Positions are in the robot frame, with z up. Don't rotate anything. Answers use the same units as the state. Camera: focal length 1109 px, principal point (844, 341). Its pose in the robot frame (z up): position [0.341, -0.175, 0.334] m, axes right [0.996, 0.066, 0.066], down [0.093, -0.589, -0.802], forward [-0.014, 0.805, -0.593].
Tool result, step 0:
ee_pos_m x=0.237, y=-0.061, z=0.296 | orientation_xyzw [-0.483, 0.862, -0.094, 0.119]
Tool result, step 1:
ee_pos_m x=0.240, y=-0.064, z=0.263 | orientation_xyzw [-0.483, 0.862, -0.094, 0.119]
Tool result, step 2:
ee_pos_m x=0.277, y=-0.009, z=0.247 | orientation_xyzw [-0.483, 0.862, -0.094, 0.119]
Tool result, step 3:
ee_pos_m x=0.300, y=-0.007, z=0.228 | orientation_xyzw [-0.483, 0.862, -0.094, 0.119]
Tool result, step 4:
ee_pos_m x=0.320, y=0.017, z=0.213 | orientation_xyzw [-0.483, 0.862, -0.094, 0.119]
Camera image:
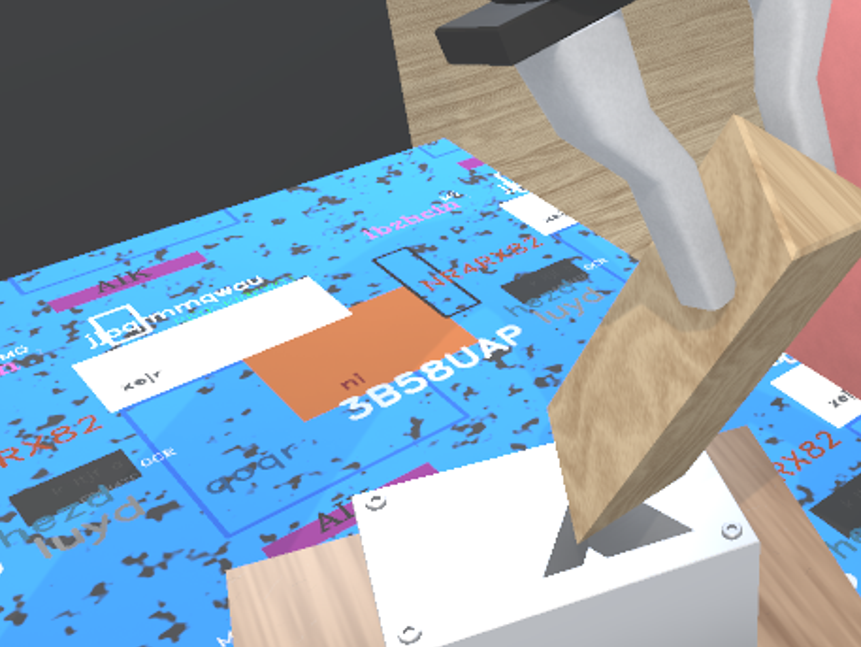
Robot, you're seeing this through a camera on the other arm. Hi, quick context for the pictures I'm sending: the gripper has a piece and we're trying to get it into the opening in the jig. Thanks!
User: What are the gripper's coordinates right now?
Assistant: x=0.320, y=0.017, z=0.213
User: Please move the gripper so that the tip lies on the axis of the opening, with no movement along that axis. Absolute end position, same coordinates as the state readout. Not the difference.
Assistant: x=0.320, y=0.017, z=0.213
